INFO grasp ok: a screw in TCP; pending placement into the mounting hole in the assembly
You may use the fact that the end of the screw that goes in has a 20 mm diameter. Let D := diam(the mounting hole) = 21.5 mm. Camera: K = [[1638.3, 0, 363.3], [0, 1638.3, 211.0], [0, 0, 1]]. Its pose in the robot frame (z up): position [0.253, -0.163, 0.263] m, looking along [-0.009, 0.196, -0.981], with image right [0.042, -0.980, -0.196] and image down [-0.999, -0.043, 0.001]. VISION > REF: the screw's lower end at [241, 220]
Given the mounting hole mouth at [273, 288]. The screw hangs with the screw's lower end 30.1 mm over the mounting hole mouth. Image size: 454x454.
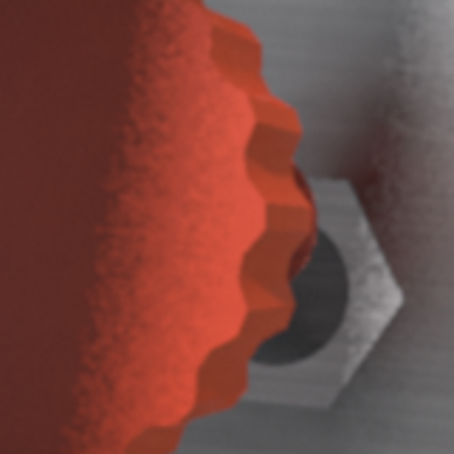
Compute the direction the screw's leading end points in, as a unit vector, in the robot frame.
[-0.02, -0.04, -1.00]
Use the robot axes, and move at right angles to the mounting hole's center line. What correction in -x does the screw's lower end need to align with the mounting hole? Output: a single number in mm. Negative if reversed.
9.8
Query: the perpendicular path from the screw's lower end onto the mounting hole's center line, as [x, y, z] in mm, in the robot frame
[-9.8, 3.3, 0.0]
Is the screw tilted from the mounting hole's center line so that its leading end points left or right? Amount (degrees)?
Right, 2.3 degrees
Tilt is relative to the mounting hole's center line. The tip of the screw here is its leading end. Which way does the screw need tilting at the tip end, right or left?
Left
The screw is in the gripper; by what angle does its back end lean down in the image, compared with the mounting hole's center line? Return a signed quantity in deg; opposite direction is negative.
-1.4
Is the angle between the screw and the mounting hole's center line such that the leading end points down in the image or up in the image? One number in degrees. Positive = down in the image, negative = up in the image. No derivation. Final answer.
1.4
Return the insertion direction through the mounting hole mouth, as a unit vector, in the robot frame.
[0.00, 0.00, -1.00]
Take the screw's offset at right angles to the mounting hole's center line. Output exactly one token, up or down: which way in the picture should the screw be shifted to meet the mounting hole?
down
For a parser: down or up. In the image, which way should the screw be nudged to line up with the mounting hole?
down
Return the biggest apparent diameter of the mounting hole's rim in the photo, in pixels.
155 px
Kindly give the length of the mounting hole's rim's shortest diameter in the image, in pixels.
149 px
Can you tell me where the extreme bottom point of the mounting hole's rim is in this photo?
[273, 366]
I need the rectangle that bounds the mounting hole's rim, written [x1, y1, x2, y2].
[199, 211, 349, 366]
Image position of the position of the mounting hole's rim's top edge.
[273, 211]
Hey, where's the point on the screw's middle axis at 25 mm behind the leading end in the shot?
[168, 216]
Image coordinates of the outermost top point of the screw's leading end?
[242, 145]
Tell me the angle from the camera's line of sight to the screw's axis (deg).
17.9 degrees
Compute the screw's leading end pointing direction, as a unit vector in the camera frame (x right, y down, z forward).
[0.23, 0.02, 0.97]
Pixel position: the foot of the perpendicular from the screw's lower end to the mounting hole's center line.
[211, 300]
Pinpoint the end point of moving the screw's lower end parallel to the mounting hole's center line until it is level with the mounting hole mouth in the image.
[300, 219]
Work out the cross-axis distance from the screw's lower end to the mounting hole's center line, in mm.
10.4 mm
